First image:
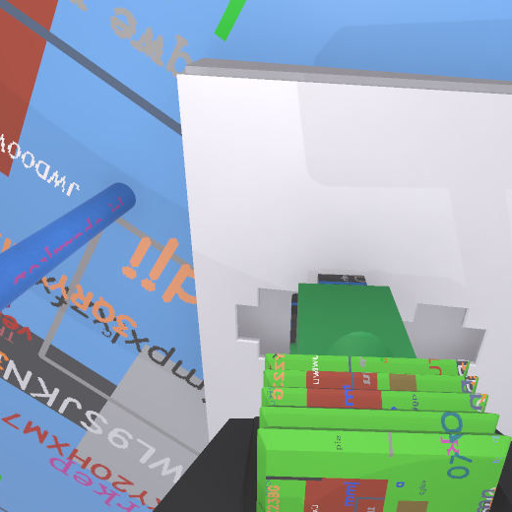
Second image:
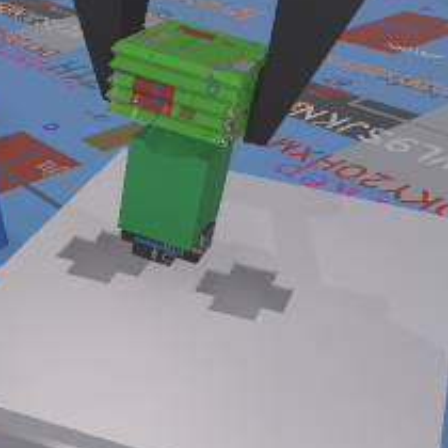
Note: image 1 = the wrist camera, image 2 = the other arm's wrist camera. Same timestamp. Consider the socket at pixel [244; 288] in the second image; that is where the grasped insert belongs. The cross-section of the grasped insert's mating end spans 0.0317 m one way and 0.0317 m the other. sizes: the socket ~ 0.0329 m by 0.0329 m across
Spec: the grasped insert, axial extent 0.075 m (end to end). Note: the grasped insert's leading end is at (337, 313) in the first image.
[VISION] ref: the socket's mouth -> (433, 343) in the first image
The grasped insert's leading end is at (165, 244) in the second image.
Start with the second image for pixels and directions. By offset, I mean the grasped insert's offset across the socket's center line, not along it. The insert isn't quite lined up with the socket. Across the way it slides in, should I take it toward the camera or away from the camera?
toward
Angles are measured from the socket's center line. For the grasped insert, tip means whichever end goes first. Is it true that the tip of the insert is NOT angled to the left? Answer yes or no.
no
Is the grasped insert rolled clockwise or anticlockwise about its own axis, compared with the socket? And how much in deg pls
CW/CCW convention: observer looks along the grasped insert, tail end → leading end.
0°
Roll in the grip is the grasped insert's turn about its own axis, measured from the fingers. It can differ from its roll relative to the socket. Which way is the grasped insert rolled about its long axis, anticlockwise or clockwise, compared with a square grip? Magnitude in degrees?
Clockwise, 2°
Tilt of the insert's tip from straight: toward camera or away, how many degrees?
Toward, 4°
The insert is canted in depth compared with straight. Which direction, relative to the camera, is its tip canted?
Toward the camera
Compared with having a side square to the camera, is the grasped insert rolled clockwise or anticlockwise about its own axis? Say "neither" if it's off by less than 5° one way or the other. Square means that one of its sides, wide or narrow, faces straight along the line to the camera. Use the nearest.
Clockwise
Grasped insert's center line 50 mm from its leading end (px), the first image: (354, 432)
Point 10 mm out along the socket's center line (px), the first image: (438, 364)
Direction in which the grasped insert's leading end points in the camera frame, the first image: [0.00, -0.38, 0.92]
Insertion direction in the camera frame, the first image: [0.11, -0.47, 0.88]
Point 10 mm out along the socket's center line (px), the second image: (247, 265)
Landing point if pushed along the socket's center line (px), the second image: (165, 250)
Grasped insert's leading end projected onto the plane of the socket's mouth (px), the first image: (337, 307)
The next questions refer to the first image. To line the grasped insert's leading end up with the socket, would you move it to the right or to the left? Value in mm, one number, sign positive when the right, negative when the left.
32.0
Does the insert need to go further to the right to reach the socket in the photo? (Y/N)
Y
